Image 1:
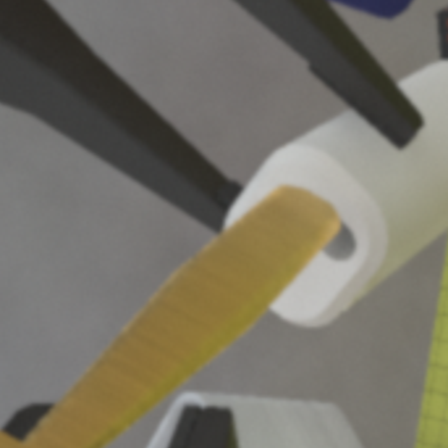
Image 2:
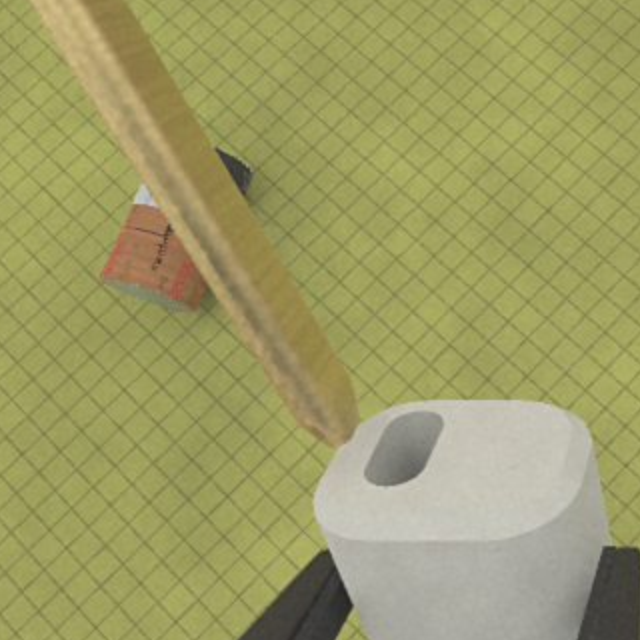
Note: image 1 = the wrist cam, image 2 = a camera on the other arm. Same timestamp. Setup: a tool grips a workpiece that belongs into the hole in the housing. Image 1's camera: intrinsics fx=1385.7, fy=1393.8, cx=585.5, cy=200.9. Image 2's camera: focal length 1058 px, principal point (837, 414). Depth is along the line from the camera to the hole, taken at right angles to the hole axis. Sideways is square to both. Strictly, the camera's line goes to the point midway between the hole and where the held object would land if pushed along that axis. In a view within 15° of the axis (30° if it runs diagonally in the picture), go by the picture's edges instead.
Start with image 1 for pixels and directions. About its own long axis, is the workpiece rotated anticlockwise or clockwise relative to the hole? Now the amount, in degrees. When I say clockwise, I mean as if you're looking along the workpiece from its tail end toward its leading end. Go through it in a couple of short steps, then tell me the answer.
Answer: Across its leading end, its midline runs from (294, 192) to (333, 214)
Matched to the hole, that would run from (297, 188) to (331, 217)
So it's rolled about 12° anticlockwise
Answer: 12° anticlockwise
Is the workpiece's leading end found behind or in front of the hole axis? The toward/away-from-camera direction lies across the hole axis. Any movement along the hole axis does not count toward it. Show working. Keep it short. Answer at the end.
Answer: Image 1: leading end at (314, 203), hole at (320, 225)
Image 2: leading end at (344, 433), hole at (405, 447)
Let g be the gap along the axis, d the offset away from image 1's camera, and s the offset downward in image 1
s ≈ -3.0 mm
In image 1 it looks -0.9 mm out along the axis: 0.64 g + 0.77 d + 0.01 s = -0.9
In image 2 it looks 3.1 mm out along the axis: 0.8 g - 0.41 d + 0.44 s = 3.1
Solving: g = 3.5 mm, d = -4.0 mm
Answer: In front
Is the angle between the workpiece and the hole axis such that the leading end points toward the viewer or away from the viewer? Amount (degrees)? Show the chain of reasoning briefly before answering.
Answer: Leading end at (314, 203)
50 mm back along its center line: (181, 329)
If it were straight, that would be at (55, 369)
The difference has a component of 105.7 px toward the viewer
At about 6.8 px/mm, that's 105.7 / 6.8 = 15.5 mm
Its tail end leans asin(15.5 / 50) = 18° that way, so its leading end points away from the viewer
Answer: 18° away
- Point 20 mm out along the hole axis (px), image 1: (236, 281)
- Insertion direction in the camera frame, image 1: [0.37, -0.34, 0.86]
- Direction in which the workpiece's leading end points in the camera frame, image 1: [0.08, -0.25, 0.96]
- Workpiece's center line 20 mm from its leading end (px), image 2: (236, 257)
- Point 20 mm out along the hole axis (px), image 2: (350, 285)
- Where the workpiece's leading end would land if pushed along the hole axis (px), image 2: (354, 458)
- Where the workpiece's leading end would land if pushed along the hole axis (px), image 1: (327, 194)
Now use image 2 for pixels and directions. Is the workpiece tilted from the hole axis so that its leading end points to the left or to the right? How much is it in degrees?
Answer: 10° right
